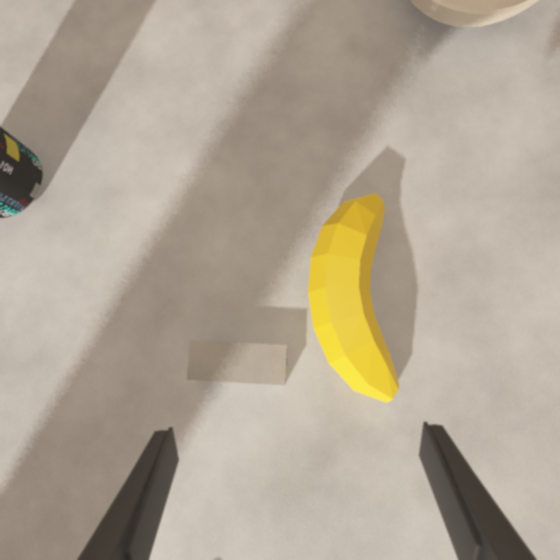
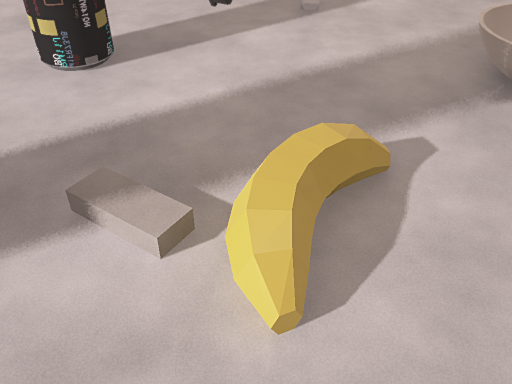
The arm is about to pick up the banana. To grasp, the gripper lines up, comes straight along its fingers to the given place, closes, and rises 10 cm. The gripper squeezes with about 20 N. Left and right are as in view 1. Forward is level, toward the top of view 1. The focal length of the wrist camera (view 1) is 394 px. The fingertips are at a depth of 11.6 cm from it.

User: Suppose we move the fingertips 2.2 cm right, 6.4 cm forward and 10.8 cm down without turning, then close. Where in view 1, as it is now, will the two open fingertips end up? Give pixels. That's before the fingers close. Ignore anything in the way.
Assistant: (270, 290) and (393, 286)

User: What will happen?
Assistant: It's held firmly, and lifts cleanly.
